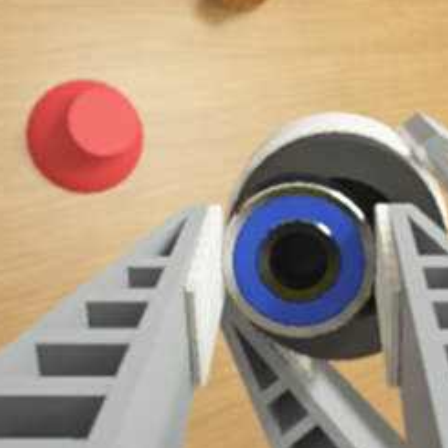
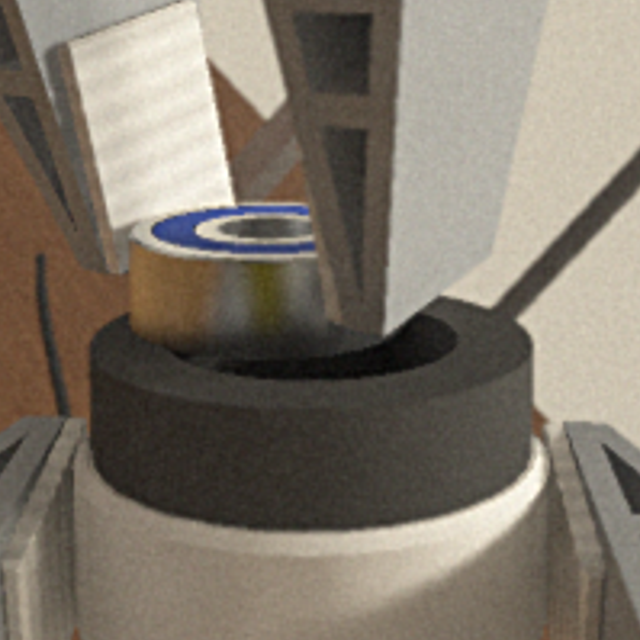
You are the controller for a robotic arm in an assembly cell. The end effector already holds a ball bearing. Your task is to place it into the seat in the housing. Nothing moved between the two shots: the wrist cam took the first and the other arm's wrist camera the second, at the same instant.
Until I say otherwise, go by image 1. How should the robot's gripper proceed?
Move the ball bearing 6.0 mm to the right and 0.8 mm further from the camera. Then guide it straight in.
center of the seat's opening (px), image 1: (336, 250)
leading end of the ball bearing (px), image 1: (299, 245)
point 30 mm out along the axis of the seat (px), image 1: (339, 326)
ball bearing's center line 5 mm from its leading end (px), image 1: (299, 254)
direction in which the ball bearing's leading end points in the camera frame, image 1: [0.04, -0.04, 1.00]
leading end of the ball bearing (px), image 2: (269, 317)
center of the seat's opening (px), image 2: (312, 335)
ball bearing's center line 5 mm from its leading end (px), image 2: (269, 262)
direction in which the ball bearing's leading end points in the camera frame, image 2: [-0.01, 0.99, 0.13]
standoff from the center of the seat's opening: 0.3 mm
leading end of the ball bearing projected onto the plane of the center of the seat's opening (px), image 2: (269, 321)
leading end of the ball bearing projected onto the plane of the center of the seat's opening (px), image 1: (299, 244)
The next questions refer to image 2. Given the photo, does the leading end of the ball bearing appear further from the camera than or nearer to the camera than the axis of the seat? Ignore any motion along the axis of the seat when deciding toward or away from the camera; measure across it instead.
further
